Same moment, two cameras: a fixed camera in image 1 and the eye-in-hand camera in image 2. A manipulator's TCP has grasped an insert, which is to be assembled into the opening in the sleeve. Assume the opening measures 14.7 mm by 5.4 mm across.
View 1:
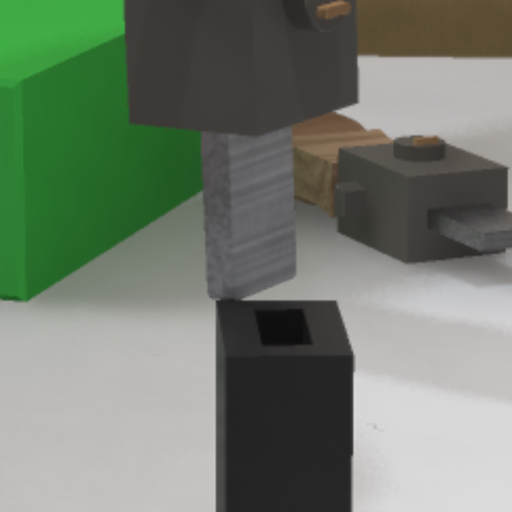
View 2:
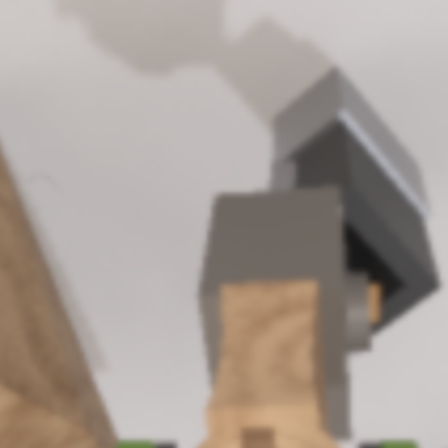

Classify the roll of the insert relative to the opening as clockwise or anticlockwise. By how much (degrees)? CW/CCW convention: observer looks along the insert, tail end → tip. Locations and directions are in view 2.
36° clockwise
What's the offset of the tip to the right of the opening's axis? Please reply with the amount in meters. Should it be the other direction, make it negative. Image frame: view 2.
-0.0107
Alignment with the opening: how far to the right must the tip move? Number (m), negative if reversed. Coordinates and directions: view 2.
+0.0107
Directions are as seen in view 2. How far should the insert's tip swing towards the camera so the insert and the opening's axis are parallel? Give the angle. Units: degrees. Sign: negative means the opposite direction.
-1
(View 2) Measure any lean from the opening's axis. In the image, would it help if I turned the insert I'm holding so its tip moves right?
No
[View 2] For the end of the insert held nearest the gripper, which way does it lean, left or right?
left
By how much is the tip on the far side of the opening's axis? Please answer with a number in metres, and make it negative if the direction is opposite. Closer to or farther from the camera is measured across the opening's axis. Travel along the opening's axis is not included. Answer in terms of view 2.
-0.0116
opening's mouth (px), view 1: x=283, y=327
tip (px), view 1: x=252, y=287
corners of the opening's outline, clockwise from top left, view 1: x=253, y=309, x=303, y=309, x=313, y=345, x=261, y=345
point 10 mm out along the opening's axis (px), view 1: x=283, y=236
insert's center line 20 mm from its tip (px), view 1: x=246, y=112
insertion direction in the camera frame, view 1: [-0.04, 0.96, 0.29]
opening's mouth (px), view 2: x=364, y=263
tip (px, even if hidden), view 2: x=286, y=200
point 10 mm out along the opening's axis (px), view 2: x=368, y=293
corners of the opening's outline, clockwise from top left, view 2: x=320, y=240, x=348, y=219, x=406, y=285, x=379, y=305
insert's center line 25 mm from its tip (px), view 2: x=282, y=281
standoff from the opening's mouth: 0.0003 m
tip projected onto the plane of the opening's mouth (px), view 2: x=286, y=200
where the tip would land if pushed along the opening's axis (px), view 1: x=252, y=290
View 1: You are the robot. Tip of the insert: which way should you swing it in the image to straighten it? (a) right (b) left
b
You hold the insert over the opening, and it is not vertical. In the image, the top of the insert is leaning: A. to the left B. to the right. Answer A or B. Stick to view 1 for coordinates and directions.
A
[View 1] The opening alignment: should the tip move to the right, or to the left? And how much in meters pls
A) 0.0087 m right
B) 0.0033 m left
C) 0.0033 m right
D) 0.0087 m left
C
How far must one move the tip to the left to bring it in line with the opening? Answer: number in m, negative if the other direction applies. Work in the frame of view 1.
-0.0033
